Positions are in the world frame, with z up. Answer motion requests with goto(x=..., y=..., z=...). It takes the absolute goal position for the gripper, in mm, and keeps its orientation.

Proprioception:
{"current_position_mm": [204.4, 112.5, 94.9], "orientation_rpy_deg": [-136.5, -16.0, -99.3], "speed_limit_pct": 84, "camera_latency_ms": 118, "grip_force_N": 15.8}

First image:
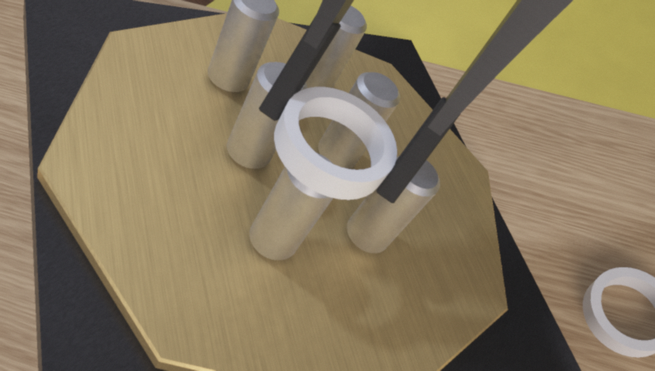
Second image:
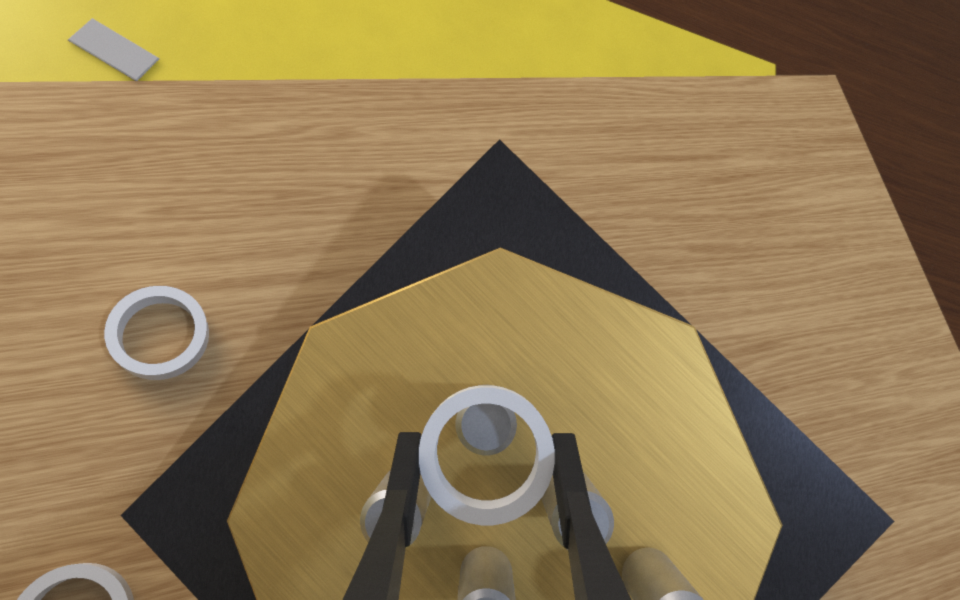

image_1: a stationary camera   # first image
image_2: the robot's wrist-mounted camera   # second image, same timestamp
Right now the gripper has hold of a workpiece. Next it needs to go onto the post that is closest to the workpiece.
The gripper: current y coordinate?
112.5 mm

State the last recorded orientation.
[-136.5, -16.0, -99.3]
